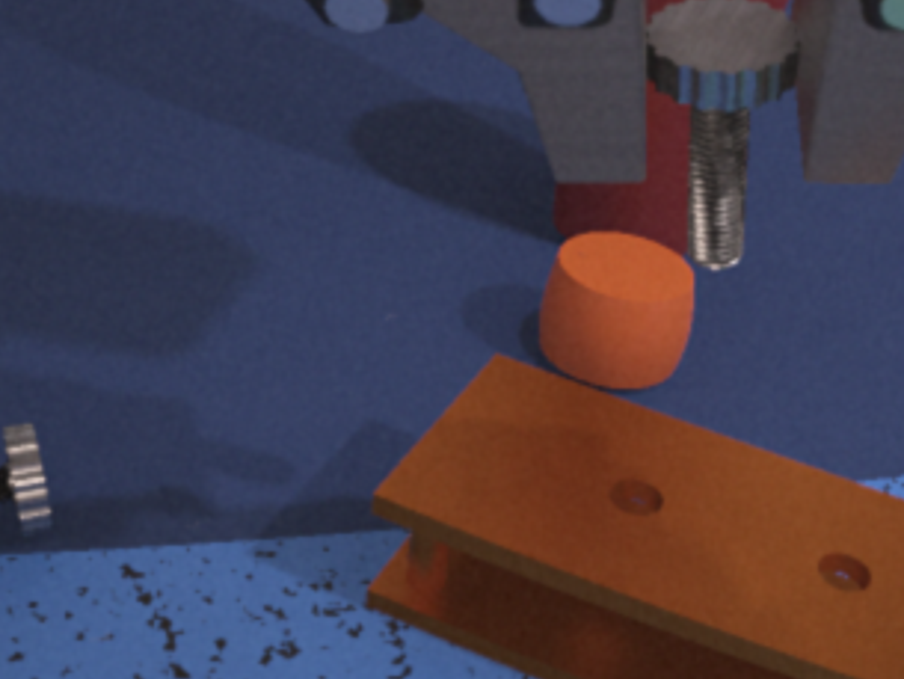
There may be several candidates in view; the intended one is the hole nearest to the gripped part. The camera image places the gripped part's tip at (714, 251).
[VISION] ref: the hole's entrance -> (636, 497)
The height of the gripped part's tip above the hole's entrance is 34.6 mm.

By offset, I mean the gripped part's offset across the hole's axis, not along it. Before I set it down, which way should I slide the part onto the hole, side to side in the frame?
Left
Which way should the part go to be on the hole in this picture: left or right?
left
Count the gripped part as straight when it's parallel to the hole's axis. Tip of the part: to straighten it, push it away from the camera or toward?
Toward
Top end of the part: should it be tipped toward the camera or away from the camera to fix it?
away
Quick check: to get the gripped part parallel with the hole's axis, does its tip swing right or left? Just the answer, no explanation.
left
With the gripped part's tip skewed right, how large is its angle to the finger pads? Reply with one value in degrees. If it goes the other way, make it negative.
0
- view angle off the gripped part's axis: 49 degrees
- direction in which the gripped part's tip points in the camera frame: [0.00, 0.71, 0.71]
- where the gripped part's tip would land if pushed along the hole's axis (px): (648, 499)
